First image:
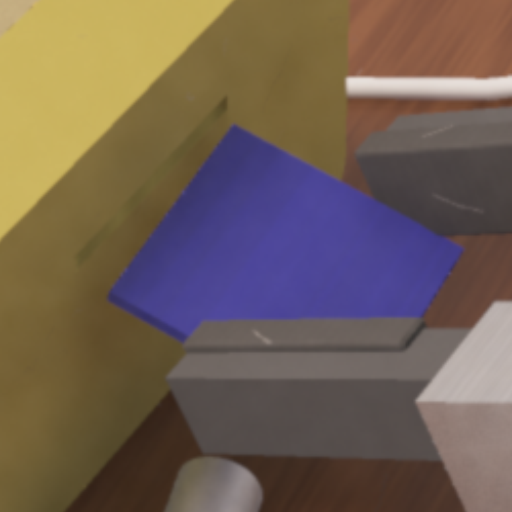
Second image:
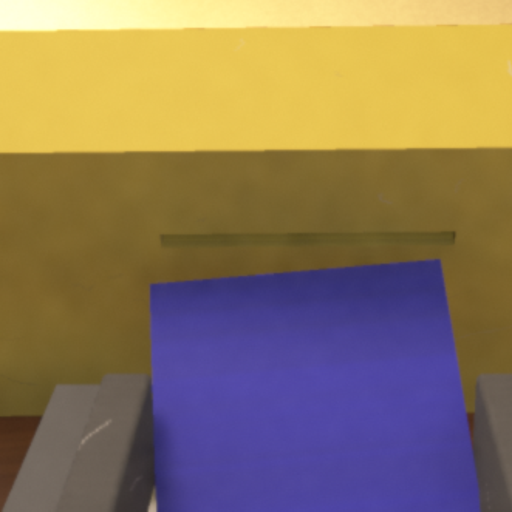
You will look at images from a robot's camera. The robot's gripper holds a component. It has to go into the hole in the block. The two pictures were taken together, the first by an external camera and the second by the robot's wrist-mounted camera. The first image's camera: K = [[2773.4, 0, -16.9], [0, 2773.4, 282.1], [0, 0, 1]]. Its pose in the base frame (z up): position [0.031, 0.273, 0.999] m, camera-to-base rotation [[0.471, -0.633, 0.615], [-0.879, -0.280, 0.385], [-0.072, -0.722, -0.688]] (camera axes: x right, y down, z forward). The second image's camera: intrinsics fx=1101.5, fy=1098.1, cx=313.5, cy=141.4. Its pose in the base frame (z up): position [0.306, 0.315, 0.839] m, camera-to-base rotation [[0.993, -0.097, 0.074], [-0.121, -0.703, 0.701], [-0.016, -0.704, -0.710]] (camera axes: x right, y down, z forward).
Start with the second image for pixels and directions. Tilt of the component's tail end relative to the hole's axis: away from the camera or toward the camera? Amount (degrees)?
Away, 16°
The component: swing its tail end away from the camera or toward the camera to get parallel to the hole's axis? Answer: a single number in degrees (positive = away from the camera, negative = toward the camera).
-16
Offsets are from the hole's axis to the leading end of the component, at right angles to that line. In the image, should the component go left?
No
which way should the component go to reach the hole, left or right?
right
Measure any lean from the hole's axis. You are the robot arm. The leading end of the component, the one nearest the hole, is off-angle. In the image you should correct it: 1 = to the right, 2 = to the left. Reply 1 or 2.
1
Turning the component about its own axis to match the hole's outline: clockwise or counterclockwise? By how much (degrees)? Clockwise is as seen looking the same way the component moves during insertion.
Counterclockwise, 1°
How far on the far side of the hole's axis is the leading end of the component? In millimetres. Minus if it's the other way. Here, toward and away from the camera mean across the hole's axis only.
3
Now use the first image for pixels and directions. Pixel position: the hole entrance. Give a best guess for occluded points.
(153, 180)
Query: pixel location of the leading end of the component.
(171, 209)
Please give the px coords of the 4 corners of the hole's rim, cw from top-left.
(226, 95), (227, 109), (76, 271), (75, 256)
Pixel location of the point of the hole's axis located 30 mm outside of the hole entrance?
(323, 248)
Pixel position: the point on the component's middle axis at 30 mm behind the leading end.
(343, 303)
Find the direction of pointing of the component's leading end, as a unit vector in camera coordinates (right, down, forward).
[-0.85, -0.48, 0.19]
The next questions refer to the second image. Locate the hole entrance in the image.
(307, 239)
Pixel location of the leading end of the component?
(296, 273)
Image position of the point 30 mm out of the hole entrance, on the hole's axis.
(306, 420)
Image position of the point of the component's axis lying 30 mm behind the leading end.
(316, 483)
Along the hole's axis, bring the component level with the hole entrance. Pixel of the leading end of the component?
(296, 250)
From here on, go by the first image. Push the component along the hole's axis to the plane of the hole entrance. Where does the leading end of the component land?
(147, 199)
